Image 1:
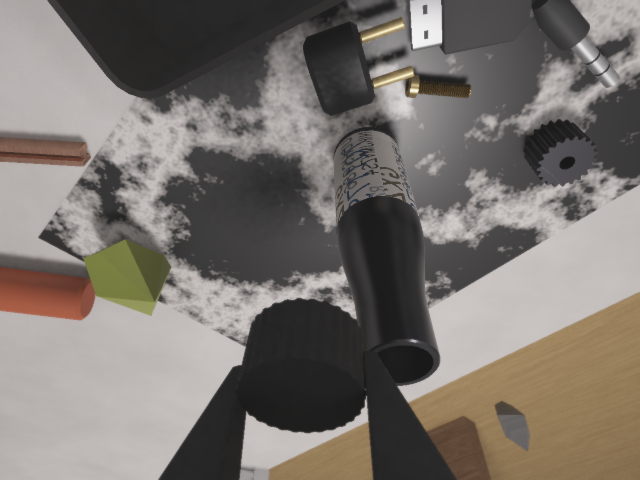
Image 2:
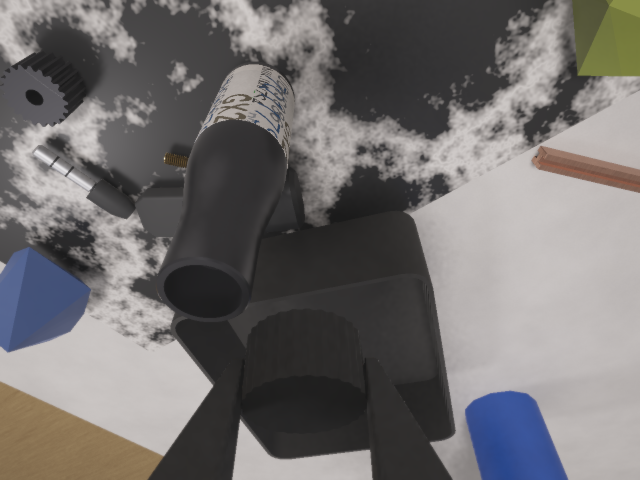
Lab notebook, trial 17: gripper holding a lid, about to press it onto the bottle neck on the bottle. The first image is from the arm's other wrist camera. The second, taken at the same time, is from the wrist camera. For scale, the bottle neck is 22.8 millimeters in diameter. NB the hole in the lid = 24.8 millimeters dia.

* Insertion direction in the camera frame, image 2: [0.00, -0.64, 0.77]

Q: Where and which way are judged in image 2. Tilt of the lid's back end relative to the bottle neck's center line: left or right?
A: Right
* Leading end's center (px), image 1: [306, 338]
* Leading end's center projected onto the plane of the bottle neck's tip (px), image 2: [304, 339]
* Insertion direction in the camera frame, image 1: [0.00, -0.64, 0.77]
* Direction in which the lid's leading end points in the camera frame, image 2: [-0.04, -0.69, 0.72]
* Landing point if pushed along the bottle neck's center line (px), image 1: [306, 335]
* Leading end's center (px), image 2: [304, 343]
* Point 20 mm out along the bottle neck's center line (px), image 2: [183, 365]
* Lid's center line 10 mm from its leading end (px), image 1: [303, 371]

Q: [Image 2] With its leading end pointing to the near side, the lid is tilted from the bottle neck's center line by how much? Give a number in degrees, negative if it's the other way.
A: +3
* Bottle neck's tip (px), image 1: [400, 365]
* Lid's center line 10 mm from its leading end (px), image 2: [304, 377]
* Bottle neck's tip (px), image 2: [203, 293]

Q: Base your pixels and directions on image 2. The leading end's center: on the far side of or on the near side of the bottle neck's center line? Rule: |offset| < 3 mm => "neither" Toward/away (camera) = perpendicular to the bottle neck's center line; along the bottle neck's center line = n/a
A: Far side
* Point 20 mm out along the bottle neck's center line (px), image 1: [411, 434]
